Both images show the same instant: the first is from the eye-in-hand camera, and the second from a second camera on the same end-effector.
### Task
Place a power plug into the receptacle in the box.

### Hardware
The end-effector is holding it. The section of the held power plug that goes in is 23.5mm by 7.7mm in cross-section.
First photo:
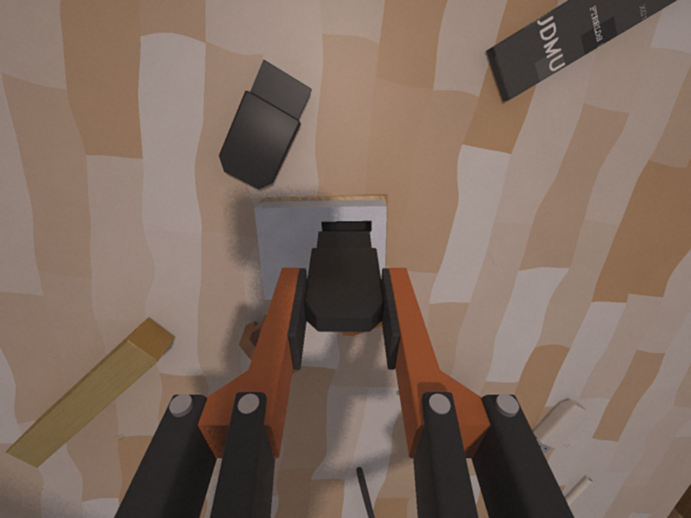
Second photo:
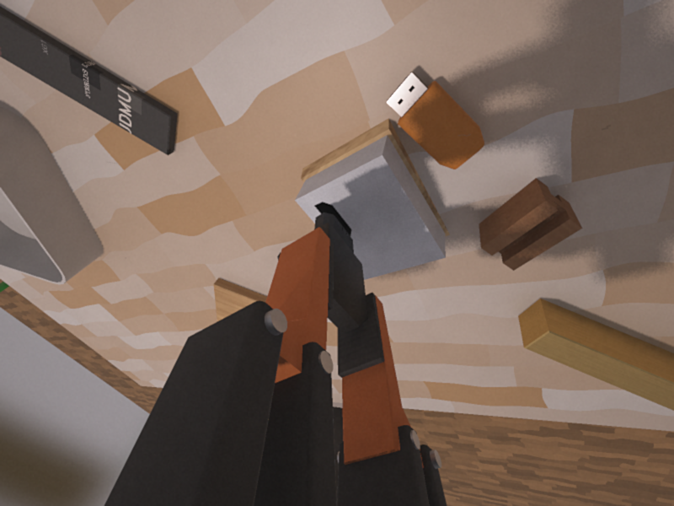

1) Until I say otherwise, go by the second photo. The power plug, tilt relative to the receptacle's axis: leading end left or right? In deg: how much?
left, 10 deg
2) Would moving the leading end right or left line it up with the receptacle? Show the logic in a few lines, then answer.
Leading end at (336, 231), receptacle at (335, 220)
Gap along the axis ≈ 7.7 mm
Pushed straight in, it lands at (340, 220)
Its miss has a component of 4.6 px right
Scale that way ≈ 2.04 px/mm
Offset = 4.6 / 2.04 = 2.3 mm
=> left
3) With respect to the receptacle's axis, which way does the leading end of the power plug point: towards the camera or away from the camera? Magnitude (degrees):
away, 13 deg
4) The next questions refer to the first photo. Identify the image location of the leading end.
(344, 238)
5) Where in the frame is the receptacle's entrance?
(346, 229)
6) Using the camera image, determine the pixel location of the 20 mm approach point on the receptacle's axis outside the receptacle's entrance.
(346, 241)
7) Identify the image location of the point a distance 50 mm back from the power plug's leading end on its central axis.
(344, 318)
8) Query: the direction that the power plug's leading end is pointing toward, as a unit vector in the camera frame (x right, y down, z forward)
[0.00, -0.59, 0.81]
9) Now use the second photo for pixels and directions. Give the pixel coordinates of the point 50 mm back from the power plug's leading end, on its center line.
(337, 309)
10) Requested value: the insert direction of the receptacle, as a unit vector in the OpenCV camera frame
[0.23, -0.70, 0.68]
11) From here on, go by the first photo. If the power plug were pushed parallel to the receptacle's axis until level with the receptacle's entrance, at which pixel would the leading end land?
(344, 233)
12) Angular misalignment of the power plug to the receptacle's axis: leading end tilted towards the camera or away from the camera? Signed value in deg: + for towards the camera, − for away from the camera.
+16
